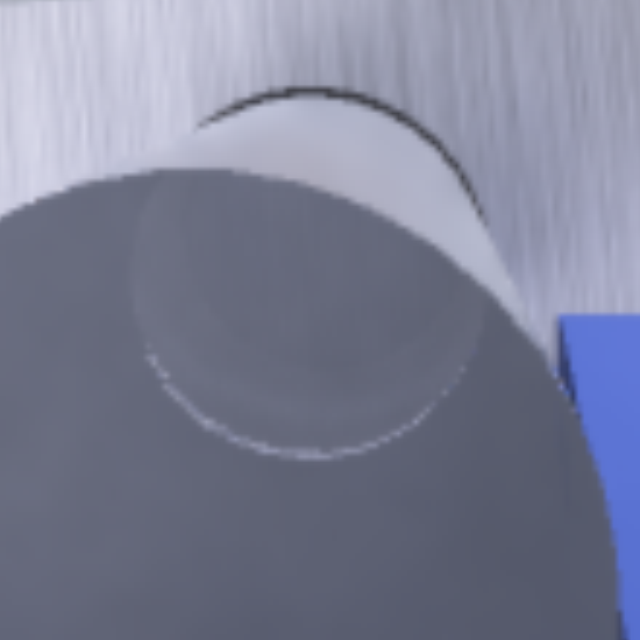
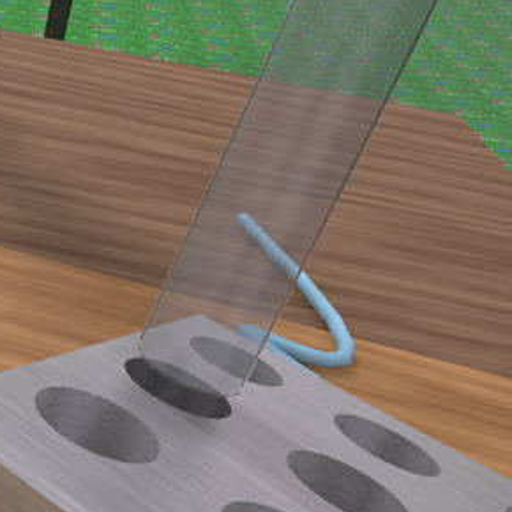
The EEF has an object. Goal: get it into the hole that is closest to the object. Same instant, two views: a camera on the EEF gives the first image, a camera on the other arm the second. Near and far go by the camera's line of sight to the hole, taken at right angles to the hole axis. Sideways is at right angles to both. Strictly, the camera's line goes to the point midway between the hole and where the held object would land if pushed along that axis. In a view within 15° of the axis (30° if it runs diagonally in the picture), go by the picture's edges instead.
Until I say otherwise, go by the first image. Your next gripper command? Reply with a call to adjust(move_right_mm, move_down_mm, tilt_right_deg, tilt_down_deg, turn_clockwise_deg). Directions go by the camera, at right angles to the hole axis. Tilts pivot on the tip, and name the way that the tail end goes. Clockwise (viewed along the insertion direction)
adjust(-0.1, -0.2, 0, 0, 0)
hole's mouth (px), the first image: [310, 268]
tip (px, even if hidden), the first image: [309, 275]
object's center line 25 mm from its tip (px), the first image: [298, 307]
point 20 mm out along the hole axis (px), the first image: [301, 292]
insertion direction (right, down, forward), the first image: [0.04, 0.11, 0.99]
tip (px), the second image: [186, 370]
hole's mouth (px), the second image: [177, 386]
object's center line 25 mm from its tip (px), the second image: [246, 246]
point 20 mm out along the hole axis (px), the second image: [223, 289]
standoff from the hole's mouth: 3.7 mm
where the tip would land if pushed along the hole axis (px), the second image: [178, 387]
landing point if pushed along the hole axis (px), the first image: [311, 271]
